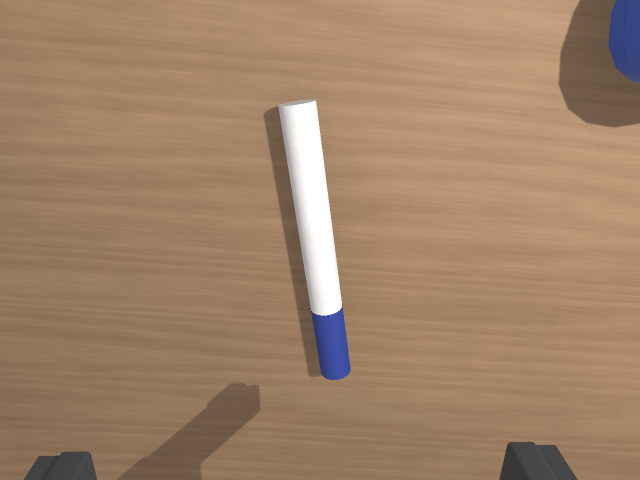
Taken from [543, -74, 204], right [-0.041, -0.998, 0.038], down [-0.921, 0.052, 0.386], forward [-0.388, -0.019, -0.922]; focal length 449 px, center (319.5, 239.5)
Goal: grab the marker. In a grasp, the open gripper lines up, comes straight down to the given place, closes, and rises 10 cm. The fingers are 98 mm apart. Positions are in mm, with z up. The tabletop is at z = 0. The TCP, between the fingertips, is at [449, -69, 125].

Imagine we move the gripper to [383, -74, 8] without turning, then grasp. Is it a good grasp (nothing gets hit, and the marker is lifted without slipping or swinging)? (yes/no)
yes

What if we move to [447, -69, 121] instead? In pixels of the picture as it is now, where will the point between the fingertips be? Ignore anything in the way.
[300, 462]

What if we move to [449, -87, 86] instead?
[355, 364]

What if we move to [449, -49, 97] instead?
[234, 394]

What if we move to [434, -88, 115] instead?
[374, 475]

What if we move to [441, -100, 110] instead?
[411, 440]

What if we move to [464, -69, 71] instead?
[299, 301]
